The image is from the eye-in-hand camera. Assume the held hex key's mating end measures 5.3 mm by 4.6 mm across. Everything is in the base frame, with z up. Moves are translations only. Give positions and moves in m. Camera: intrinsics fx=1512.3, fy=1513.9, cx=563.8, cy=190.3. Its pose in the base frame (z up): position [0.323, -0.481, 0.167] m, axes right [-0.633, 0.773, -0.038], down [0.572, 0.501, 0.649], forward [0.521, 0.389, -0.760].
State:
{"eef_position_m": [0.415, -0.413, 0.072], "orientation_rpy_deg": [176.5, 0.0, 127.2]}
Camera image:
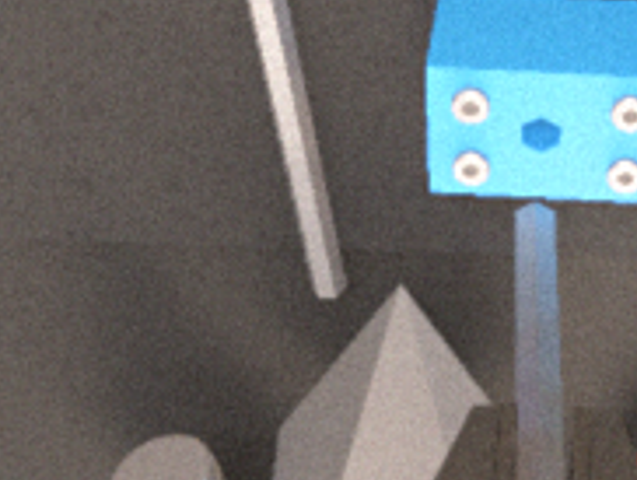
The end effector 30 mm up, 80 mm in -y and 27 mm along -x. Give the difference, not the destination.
[-0.027, -0.080, 0.030]
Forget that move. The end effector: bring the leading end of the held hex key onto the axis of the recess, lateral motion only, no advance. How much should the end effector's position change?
[-0.002, -0.001, 0.000]
